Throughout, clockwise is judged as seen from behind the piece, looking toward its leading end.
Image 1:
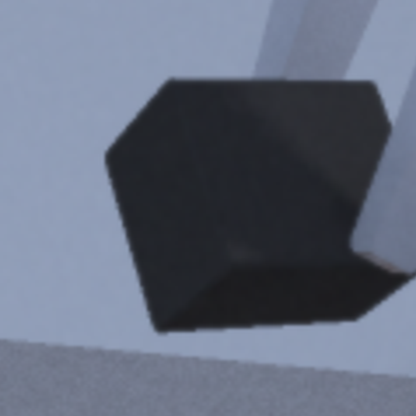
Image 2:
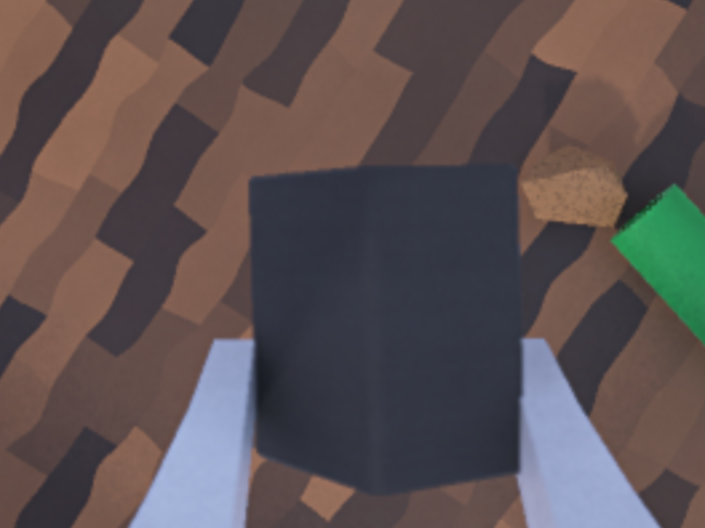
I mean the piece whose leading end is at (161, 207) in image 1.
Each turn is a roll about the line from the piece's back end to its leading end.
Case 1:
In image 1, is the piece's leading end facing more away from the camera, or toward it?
toward
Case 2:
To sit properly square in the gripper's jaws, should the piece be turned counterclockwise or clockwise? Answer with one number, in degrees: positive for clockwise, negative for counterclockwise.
-30
